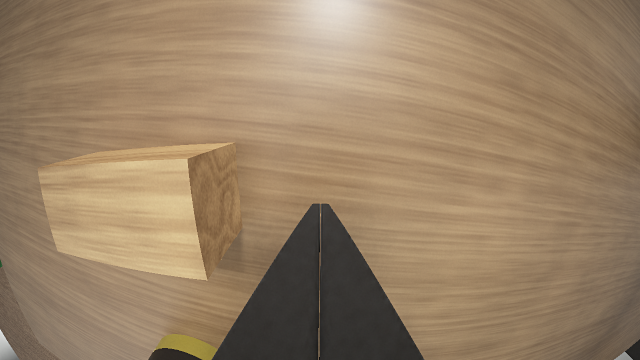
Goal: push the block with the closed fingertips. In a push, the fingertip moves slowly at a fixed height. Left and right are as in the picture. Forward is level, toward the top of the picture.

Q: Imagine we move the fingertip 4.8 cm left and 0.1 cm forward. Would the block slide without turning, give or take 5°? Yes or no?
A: Yes
